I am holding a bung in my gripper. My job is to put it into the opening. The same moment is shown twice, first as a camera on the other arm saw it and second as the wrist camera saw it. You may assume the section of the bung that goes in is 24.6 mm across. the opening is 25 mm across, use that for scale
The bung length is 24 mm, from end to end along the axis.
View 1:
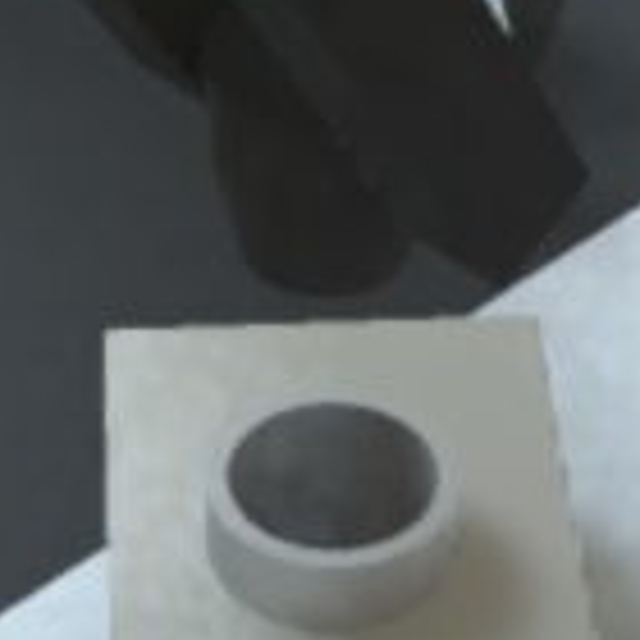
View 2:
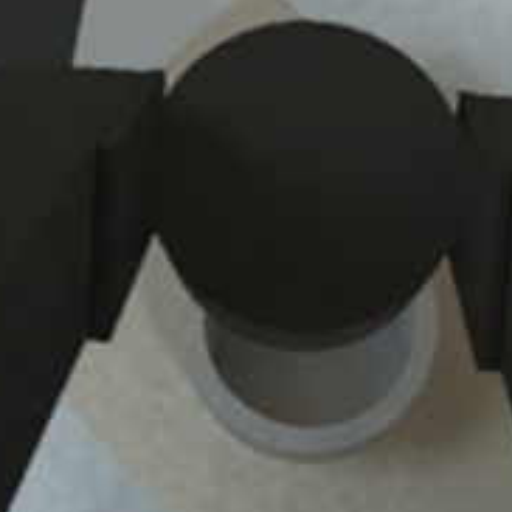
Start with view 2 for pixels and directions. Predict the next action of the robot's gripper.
Shift the bung 1.1 mm right and 0.8 mm toward the top of the picture. Then push it straight in.
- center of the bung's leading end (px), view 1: (325, 237)
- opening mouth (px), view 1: (332, 474)
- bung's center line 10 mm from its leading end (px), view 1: (327, 162)
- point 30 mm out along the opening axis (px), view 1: (336, 275)
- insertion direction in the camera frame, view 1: [-0.01, 0.65, 0.76]
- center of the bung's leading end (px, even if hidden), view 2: (300, 245)
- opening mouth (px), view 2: (309, 318)
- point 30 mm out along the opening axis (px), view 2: (311, 251)
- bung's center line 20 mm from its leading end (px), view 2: (304, 182)
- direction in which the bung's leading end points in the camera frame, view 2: [0.00, 0.42, 0.91]
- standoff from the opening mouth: 35.0 mm
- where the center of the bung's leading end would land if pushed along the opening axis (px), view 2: (299, 324)
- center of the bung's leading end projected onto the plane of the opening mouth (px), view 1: (321, 474)
